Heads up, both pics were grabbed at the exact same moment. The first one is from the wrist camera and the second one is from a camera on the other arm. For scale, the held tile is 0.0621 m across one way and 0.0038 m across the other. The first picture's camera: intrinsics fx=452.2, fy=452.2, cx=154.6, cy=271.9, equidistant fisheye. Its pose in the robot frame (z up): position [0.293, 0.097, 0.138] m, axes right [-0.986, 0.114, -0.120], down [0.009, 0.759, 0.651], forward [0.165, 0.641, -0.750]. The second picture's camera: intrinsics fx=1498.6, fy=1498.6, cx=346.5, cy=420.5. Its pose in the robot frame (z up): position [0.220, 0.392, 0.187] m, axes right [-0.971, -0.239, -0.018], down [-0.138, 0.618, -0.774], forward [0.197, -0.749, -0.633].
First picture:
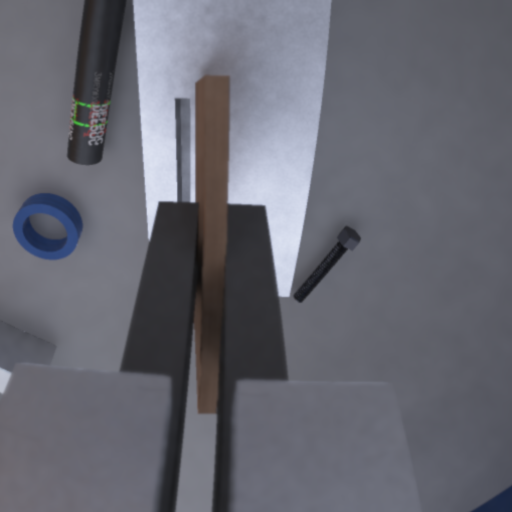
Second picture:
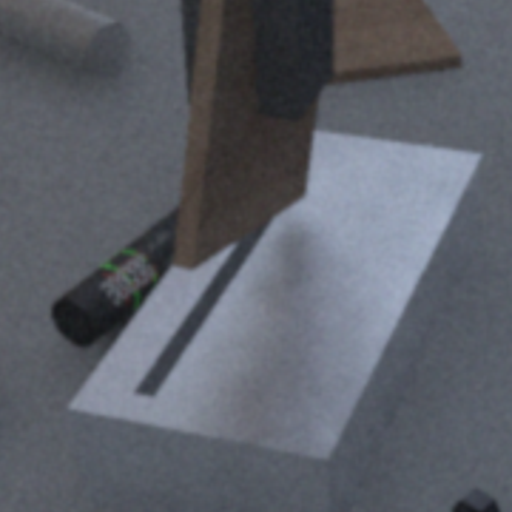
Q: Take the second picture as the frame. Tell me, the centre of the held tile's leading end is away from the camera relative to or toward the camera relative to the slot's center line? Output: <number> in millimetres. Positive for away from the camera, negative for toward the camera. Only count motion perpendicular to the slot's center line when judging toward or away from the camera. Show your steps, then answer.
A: The second picture: leading end at (245, 228), slot at (209, 299)
The first picture: leading end at (201, 200), slot at (183, 197)
Let g be the gap along the axis, d the offset away from the second picture's camera, and s the offset to the right in the second picture
s ≈ 8.1 mm
In the second picture it looks 12.7 mm out along the axis: 0.83 g + 0.56 d - 0.01 s = 12.7
In the first picture it looks 0.1 mm out along the axis: 0.52 g - 0.73 d - 0.44 s = 0.1
Solving: g = 12.7 mm, d = 4.0 mm
Answer: +4.0

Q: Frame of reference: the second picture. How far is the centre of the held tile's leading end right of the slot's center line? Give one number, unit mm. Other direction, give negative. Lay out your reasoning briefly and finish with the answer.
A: Leading end at (245, 228), slot at (209, 299)
Gap along the axis ≈ 12.7 mm
Pushed straight in, it lands at (249, 284)
Its miss has a component of 41.6 px right
Scale that way ≈ 5.15 px/mm
Offset = 41.6 / 5.15 = 8.1 mm
Answer: +8.1

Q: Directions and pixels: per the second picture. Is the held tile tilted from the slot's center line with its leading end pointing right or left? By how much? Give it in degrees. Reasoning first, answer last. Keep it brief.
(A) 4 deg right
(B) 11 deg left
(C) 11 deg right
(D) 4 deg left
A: Leading end at (245, 228)
20 mm back along its center line: (258, 125)
If it were straight, that would be at (238, 135)
The difference has a component of 21.0 px right
At about 5.44 px/mm, that's 21.0 / 5.44 = 3.9 mm
Its tail end leans asin(3.9 / 20) = 11° that way, so its leading end points left
Answer: B

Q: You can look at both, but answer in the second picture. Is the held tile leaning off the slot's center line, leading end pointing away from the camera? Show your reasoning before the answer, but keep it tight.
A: If it were straight, the held tile would be seen about 58° from end-on
It's seen about 74° from end-on
Its tail end leans 74 - 58 = 16° away from the camera, so its leading end points toward the camera
Answer: No
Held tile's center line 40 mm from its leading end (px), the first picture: (211, 252)
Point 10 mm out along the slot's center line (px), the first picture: (181, 216)
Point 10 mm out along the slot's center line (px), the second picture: (205, 255)
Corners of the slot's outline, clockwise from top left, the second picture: (255, 215), (274, 218), (154, 397), (132, 393)
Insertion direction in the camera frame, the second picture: [0.02, 0.77, 0.63]
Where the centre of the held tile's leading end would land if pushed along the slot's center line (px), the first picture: (203, 177)

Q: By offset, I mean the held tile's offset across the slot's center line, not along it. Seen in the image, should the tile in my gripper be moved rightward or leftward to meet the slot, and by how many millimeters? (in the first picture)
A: Leftward, 5.1 mm

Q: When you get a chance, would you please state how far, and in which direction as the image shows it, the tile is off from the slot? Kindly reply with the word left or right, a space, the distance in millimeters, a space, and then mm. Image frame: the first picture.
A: right 5.1 mm
